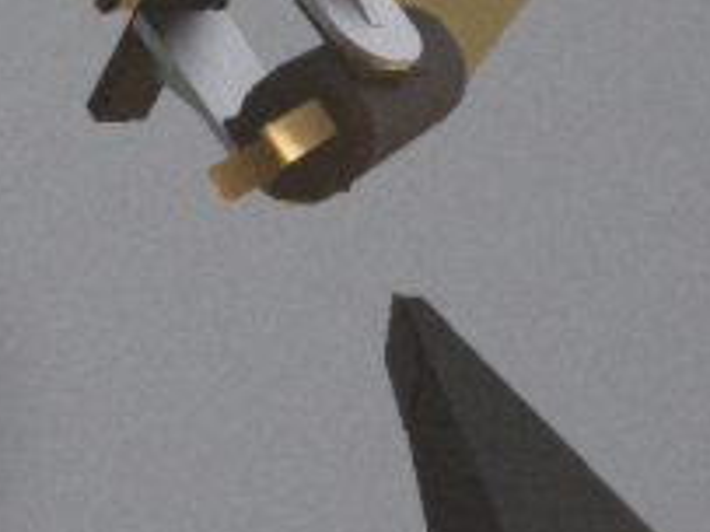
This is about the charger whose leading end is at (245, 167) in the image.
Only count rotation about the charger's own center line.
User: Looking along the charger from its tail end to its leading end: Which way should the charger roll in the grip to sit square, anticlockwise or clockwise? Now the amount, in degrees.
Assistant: Clockwise, 18 degrees
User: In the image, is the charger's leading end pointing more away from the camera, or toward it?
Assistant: Toward
